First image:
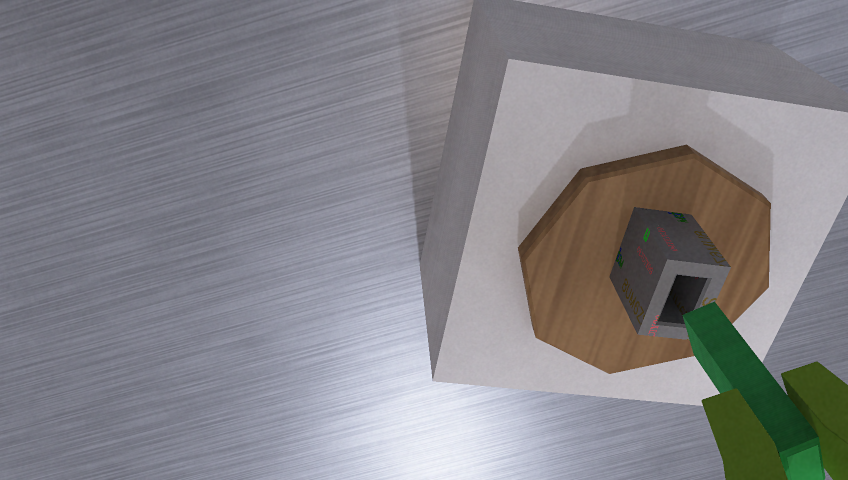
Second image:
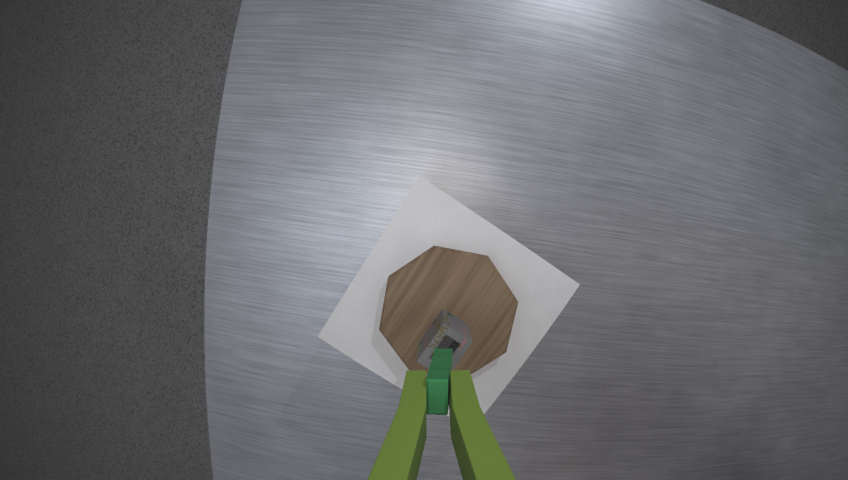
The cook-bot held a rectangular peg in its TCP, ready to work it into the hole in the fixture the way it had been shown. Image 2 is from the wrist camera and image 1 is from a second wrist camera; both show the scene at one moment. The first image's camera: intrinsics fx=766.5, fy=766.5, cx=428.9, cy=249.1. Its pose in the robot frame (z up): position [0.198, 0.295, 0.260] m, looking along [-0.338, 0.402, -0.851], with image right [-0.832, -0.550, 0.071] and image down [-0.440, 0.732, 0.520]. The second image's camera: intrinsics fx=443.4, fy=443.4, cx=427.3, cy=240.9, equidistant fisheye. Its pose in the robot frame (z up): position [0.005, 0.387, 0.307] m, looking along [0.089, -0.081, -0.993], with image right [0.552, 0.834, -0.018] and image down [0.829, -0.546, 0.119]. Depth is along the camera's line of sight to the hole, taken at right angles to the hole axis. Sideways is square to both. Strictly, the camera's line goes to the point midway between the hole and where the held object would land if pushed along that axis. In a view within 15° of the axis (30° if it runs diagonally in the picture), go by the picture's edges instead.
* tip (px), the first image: [702, 326]
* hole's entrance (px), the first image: [683, 301]
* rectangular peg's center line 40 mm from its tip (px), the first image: [794, 454]
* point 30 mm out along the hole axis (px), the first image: [731, 380]
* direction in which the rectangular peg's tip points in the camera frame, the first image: [-0.17, -0.56, 0.81]
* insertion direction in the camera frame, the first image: [-0.07, -0.52, 0.85]
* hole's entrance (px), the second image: [444, 351]
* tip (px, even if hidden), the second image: [443, 362]
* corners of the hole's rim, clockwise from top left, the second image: [445, 335], [460, 344], [443, 367], [429, 359]
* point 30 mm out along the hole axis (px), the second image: [445, 377]
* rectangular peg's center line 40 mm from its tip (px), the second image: [437, 394]
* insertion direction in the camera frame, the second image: [0.02, -0.12, 0.99]
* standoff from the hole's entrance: 11.7 mm
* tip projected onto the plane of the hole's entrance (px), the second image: [443, 353]
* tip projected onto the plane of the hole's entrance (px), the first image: [684, 298]

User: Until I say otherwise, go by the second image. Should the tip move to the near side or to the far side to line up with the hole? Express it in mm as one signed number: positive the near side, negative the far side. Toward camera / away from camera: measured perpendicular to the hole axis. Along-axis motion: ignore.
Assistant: 0.8

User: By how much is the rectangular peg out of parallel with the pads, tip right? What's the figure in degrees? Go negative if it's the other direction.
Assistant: 5

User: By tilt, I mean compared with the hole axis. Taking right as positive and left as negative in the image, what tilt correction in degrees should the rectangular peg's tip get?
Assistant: -4°

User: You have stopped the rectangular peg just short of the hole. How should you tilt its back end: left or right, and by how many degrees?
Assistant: Right, 4°

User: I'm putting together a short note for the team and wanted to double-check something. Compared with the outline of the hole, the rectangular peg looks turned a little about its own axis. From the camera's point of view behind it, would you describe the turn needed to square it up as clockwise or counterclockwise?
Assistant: Clockwise

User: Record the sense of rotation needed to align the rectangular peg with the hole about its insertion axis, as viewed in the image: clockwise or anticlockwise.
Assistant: clockwise

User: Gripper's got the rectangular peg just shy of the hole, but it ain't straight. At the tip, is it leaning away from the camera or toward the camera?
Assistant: Away

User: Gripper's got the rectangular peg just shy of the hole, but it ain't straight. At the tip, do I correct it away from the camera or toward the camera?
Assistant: Toward

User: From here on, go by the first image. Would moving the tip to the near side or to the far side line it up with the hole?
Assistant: far side

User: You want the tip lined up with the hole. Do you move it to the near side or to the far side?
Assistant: far side
